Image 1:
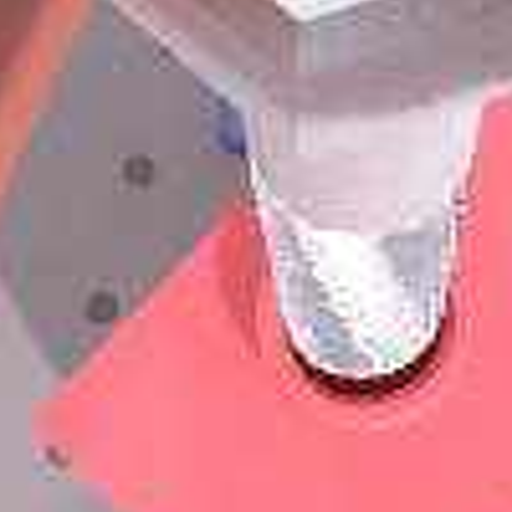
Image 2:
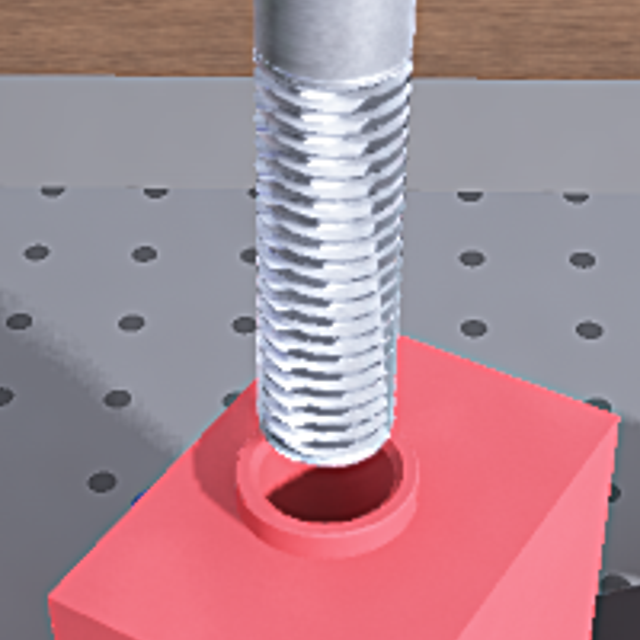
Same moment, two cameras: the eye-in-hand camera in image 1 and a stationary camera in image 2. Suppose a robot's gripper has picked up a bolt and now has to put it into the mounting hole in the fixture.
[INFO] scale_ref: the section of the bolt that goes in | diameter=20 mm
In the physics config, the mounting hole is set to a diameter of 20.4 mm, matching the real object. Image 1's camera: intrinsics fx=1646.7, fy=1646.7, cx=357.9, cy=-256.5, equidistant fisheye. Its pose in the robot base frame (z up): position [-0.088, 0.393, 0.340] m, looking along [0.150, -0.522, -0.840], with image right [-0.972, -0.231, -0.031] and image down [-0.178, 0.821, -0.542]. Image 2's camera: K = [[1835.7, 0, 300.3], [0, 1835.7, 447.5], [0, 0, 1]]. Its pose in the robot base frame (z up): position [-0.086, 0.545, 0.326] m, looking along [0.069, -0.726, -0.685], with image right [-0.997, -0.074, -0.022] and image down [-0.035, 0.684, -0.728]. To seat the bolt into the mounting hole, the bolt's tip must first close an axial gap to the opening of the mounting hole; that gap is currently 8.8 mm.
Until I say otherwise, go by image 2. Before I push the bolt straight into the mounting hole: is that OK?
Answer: Yes. It's lined up and straight, so push it straight in.
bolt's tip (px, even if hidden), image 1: (361, 299)
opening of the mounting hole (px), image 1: (363, 317)
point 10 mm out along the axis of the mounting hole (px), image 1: (360, 298)
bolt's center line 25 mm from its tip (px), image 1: (361, 244)
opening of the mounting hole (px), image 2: (326, 468)
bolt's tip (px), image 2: (325, 424)
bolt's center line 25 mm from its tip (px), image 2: (328, 287)
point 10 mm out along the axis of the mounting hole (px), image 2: (325, 418)
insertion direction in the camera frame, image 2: [0.02, 0.73, 0.68]
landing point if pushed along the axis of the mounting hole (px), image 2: (326, 467)
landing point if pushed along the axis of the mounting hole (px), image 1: (363, 315)
